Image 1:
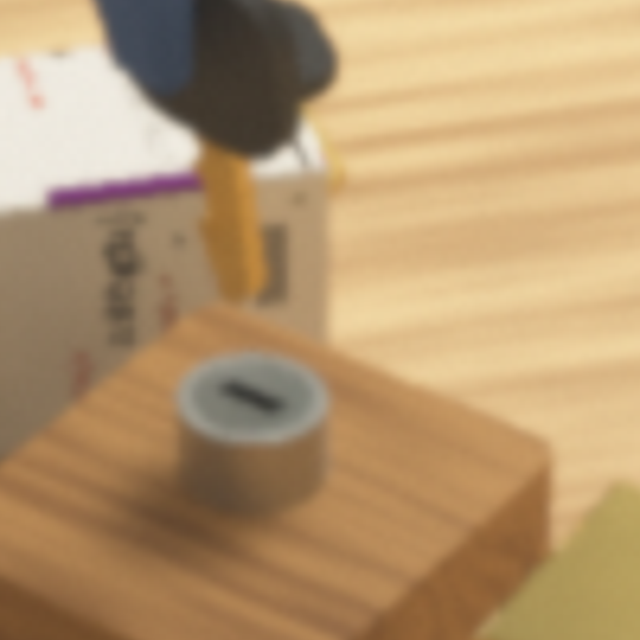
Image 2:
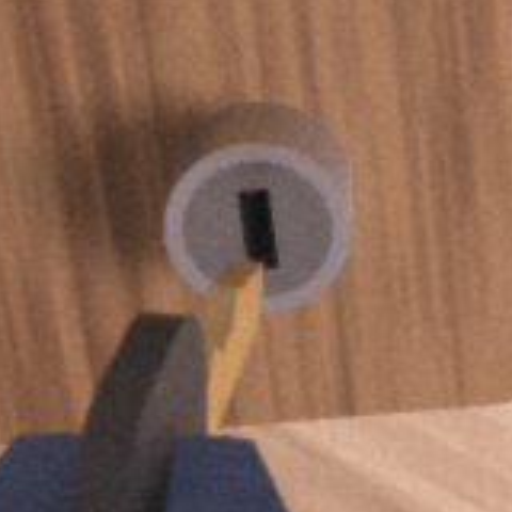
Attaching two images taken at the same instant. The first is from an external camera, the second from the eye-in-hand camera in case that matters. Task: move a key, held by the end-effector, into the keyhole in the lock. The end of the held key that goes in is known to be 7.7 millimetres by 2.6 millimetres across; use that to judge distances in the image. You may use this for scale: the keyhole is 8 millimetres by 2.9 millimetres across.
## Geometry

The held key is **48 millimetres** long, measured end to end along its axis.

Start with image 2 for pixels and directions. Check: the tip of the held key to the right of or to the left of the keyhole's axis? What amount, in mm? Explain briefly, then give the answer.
Tip at (247, 273), keyhole at (258, 230)
Gap along the axis ≈ 13.0 mm
Pushed straight in, it lands at (254, 209)
Its miss has a component of 5.6 px to the left
Scale that way ≈ 11.09 px/mm
Offset = 5.6 / 11.09 = 0.5 mm
Final answer: Left, 0.5 mm

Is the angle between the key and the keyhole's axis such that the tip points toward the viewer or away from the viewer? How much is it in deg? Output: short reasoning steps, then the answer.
Tip at (247, 273)
30 mm back along its center line: (165, 463)
If it were straight, that would be at (227, 458)
The difference has a component of 13.3 px away from the viewer
At about 11.92 px/mm, that's 13.3 / 11.92 = 1.1 mm
Its rear end leans asin(1.1 / 30) = 2° that way, so its tip points toward the viewer
Final answer: Toward, 2 degrees

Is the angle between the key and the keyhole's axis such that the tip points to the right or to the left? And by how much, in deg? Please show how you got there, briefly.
Tip at (247, 273)
30 mm back along its center line: (165, 463)
If it were straight, that would be at (227, 458)
The difference has a component of 60.8 px to the left
At about 13.98 px/mm, that's 60.8 / 13.98 = 4.3 mm
Its rear end leans asin(4.3 / 30) = 8° that way, so its tip points to the right
Final answer: Right, 8 degrees

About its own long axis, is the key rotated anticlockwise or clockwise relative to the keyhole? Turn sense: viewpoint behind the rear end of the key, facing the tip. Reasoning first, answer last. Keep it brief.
Across its tip, its midline runs from (232, 271) to (262, 274)
Matched to the keyhole, that would run from (232, 273) to (262, 272)
So it's rolled about 7° clockwise
Final answer: Clockwise

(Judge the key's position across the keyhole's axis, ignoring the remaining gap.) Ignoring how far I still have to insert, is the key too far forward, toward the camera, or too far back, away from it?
It's too far forward.
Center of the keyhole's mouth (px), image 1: (252, 397)
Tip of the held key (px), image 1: (235, 296)
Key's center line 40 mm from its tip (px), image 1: (200, 18)
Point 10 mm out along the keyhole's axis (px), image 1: (251, 324)
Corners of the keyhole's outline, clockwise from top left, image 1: (215, 390), (230, 378), (288, 403), (274, 416)
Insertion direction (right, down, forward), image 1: [0.07, 0.89, 0.45]
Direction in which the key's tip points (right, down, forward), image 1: [0.16, 0.82, 0.55]
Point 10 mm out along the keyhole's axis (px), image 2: (252, 279)
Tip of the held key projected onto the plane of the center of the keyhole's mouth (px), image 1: (236, 391)

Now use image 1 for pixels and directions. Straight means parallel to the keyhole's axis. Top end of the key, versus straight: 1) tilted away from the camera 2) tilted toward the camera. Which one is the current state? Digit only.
2

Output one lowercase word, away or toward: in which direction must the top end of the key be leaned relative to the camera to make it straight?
away

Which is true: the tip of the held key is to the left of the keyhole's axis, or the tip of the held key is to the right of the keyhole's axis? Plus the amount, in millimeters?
Left, 1.7 mm

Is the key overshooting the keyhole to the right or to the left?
left
